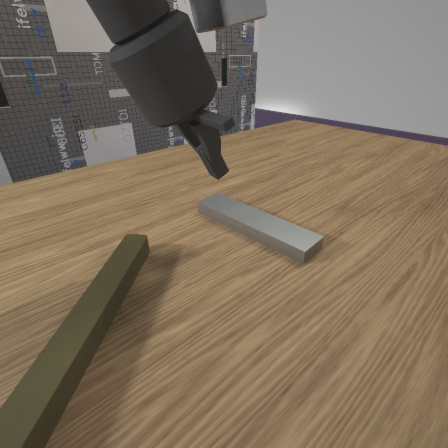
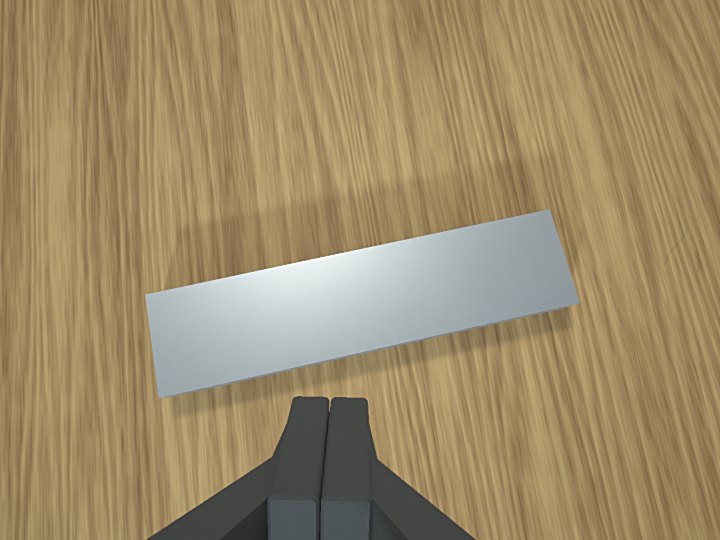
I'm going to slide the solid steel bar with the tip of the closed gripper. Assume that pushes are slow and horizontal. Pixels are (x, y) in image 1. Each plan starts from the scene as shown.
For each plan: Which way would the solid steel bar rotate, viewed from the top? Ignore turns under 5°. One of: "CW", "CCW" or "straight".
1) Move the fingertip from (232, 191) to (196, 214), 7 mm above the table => CCW
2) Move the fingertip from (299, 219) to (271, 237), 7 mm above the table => CW
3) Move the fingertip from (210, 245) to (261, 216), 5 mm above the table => CW
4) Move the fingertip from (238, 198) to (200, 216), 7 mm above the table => CCW
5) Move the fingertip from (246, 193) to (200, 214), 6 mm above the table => CCW
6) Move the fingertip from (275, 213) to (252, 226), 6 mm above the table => CW
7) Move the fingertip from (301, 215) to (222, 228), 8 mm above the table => CW
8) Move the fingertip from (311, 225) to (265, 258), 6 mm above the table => CW
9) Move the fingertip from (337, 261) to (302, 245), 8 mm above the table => straight
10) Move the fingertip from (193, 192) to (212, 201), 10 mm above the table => straight
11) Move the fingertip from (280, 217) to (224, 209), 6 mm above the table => CCW
